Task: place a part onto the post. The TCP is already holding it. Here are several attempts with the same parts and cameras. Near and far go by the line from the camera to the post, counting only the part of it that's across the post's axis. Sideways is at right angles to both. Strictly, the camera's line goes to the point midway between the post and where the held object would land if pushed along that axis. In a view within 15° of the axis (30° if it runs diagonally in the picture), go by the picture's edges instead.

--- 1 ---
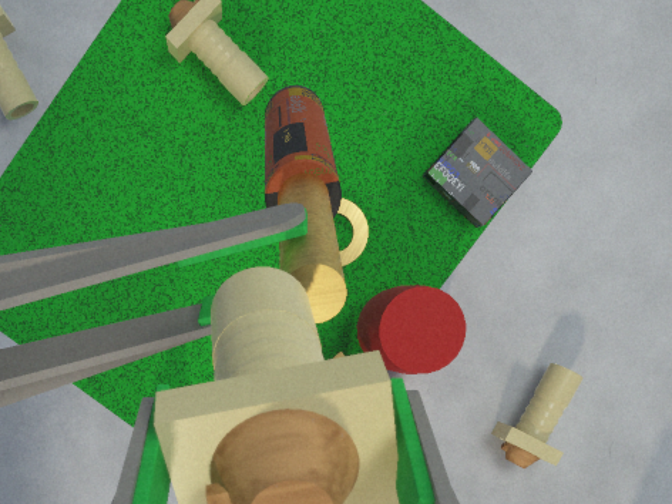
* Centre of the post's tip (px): (313, 294)
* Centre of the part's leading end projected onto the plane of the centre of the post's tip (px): (260, 295)
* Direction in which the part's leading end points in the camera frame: [-0.04, -0.57, 0.82]

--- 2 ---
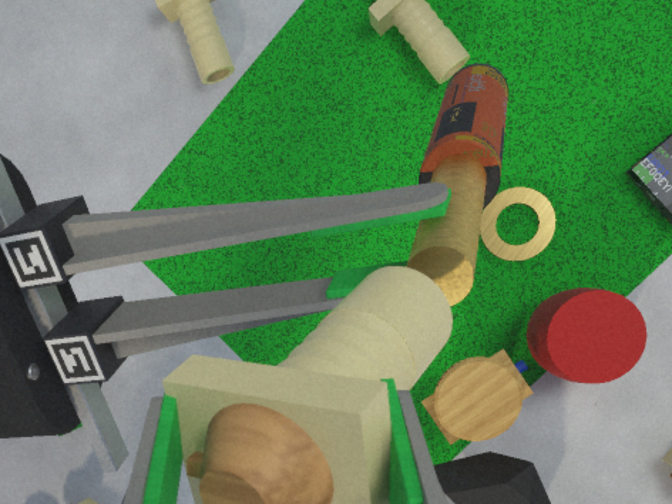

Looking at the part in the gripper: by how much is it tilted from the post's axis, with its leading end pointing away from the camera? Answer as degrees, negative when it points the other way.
-3.5

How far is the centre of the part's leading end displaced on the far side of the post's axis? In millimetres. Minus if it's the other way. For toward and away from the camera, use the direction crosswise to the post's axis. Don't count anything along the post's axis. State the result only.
2.7
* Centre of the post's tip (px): (438, 277)
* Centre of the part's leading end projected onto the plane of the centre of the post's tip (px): (410, 283)
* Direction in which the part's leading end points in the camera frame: [0.53, -0.54, 0.65]

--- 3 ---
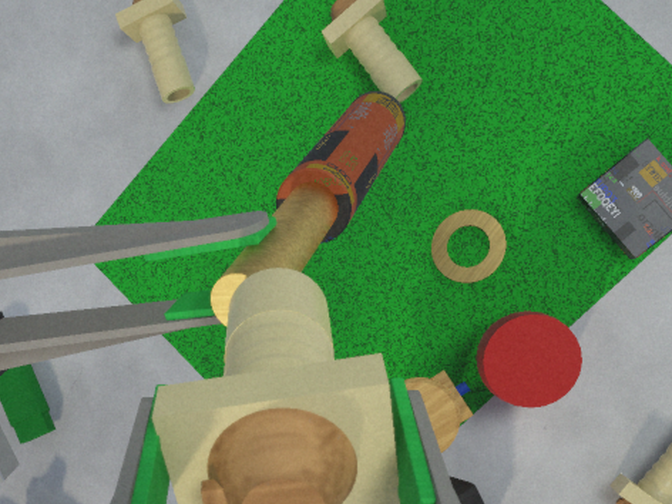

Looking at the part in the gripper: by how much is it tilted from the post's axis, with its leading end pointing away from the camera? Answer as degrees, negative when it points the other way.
10.1

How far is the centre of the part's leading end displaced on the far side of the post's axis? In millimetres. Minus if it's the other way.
-6.3
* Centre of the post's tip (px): (241, 304)
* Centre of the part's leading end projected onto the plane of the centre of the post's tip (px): (283, 304)
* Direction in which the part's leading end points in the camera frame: [0.03, -0.57, 0.82]

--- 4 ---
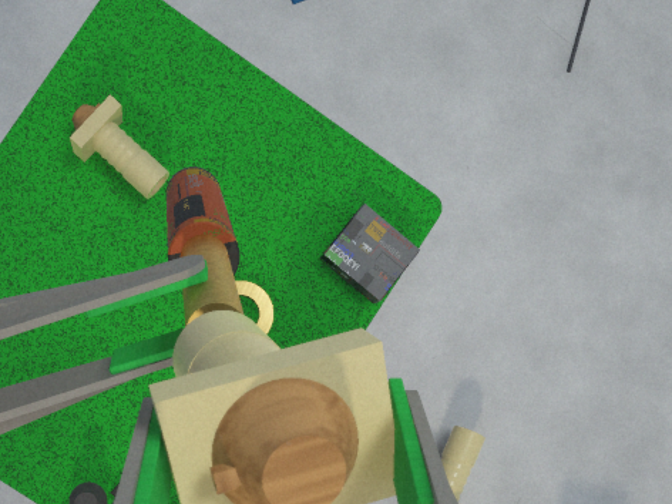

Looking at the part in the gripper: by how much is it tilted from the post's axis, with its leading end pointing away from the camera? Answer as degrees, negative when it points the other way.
6.2

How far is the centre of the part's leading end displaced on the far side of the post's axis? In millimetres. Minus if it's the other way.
0.0
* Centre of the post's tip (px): (216, 332)
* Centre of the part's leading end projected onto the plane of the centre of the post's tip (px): (216, 332)
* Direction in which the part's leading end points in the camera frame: [-0.20, -0.34, 0.92]

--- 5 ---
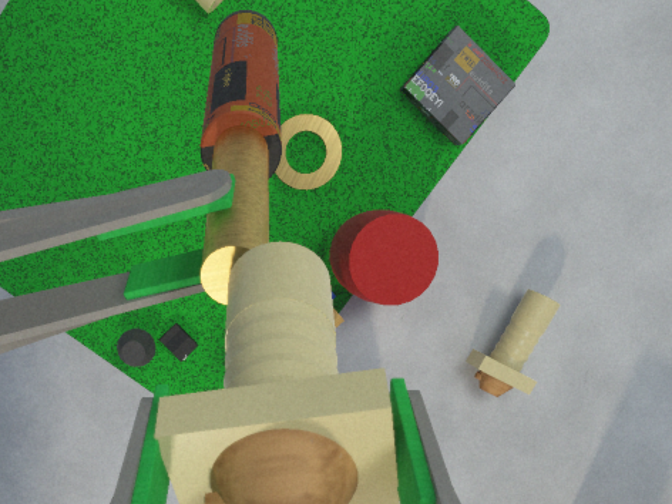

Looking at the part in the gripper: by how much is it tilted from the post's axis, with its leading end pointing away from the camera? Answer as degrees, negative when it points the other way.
-1.9

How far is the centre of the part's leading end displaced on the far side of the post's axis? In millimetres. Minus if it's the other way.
1.1
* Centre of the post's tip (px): (235, 276)
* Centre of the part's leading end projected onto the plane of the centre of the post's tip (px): (278, 281)
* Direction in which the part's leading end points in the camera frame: [0.03, -0.70, 0.72]
